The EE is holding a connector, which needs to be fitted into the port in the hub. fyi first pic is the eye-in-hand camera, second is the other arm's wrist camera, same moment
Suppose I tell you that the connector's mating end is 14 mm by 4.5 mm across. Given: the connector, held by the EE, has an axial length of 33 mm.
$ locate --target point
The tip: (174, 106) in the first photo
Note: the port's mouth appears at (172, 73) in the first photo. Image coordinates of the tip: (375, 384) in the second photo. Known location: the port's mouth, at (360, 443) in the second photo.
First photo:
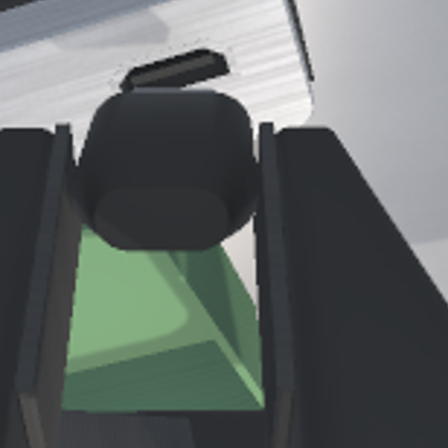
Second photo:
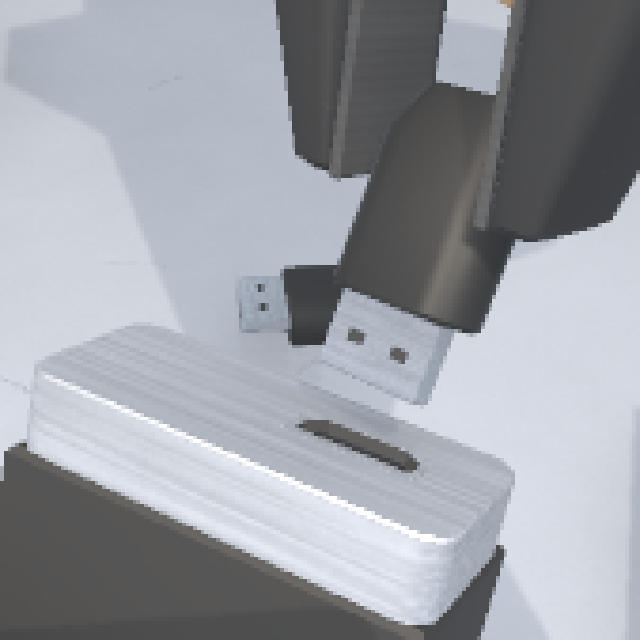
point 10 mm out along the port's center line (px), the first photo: (174, 118)
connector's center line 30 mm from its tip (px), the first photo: (163, 205)
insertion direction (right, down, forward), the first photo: [-0.02, -0.64, 0.76]
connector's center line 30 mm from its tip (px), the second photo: (471, 126)
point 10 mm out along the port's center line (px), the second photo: (379, 363)
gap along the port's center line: 7.5 mm
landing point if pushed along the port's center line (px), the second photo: (361, 443)
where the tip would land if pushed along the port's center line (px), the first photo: (173, 73)

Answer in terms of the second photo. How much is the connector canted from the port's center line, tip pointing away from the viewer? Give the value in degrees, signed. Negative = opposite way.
-15

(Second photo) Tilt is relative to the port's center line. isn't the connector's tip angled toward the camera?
yes

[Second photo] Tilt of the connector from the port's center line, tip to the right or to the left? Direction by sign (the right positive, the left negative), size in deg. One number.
-7

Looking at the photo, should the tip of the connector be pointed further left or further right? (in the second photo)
It should be pointed further right.

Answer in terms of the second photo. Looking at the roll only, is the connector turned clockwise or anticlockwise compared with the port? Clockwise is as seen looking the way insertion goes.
clockwise
